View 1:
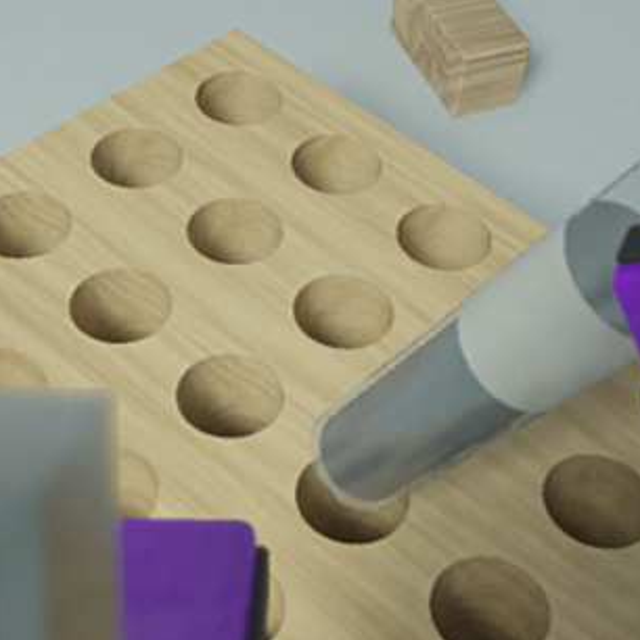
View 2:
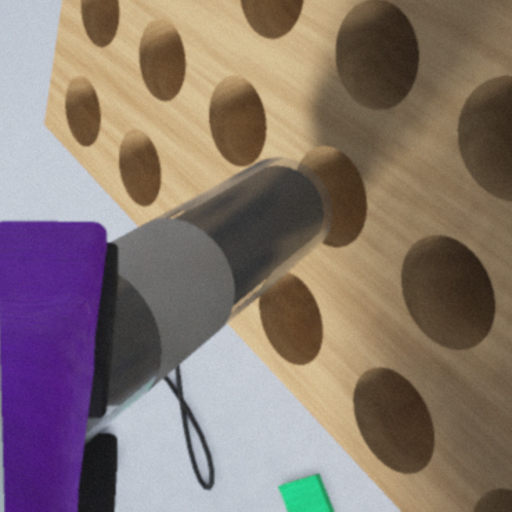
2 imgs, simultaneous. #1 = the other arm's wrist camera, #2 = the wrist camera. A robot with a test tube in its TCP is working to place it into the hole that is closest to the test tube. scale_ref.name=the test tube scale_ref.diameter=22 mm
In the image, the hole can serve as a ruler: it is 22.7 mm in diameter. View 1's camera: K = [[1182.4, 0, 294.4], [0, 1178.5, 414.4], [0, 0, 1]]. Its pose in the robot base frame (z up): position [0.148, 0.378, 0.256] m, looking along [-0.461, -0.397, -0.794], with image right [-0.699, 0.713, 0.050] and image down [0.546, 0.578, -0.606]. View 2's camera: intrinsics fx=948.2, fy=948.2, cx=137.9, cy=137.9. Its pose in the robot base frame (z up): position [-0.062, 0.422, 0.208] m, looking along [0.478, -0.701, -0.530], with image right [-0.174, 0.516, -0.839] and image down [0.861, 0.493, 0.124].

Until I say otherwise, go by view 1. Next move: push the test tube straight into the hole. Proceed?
Not yet. Tilt the test tube's rear end 26° left and 8° away from the camera, pivoting on its tip. Then push it straight in.
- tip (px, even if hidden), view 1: (358, 457)
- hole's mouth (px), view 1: (352, 495)
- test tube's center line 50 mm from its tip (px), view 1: (519, 345)
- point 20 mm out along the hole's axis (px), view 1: (362, 435)
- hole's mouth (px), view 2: (329, 196)
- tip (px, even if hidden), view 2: (284, 206)
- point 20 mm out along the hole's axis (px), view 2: (259, 211)
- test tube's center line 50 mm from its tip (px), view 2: (174, 281)
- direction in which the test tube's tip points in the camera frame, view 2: [0.50, -0.20, 0.84]
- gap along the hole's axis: 13.0 mm
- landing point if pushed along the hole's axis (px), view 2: (329, 196)
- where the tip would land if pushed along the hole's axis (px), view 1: (352, 495)

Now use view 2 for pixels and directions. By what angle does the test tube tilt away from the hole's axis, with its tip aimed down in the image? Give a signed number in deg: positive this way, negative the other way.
-10

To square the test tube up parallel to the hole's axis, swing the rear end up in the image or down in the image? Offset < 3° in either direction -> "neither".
up
